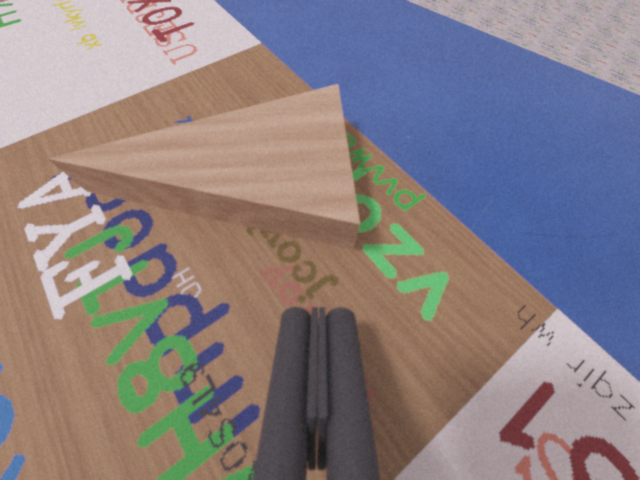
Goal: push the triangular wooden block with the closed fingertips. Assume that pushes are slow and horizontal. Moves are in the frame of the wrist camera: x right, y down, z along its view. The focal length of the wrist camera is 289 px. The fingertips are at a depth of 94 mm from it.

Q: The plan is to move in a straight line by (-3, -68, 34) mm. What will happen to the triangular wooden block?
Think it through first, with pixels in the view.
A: The push goes from (318, 331) to (312, 154).
In the view, it goes mostly up.
The center of mass is at (255, 166).
The push's line passes right of the center of mass.
Pushing up, right of the center of mass, turns it counterclockwise.
Answer: It slides, and turns counterclockwise by about 40° (seen from above).
